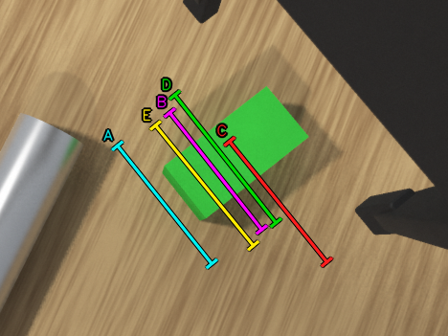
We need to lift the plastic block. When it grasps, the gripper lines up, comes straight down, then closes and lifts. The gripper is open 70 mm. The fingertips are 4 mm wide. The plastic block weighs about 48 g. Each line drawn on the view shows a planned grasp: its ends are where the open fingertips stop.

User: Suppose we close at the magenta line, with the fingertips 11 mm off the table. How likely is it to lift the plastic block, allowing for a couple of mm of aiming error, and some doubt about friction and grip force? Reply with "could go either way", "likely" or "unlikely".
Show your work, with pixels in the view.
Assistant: Open fingertips: [169, 112] and [261, 229]
Way in: clear.
The fingers overlap it by 20 mm from their tips.
Width at the pads: 28 mm
Once gripped, the pads press on it head-on.
Weight: about 48 g
Center of mass: [232, 155], 10 mm horizontally from the middle of where it's gripped
The pads can hold that.
Answer: likely
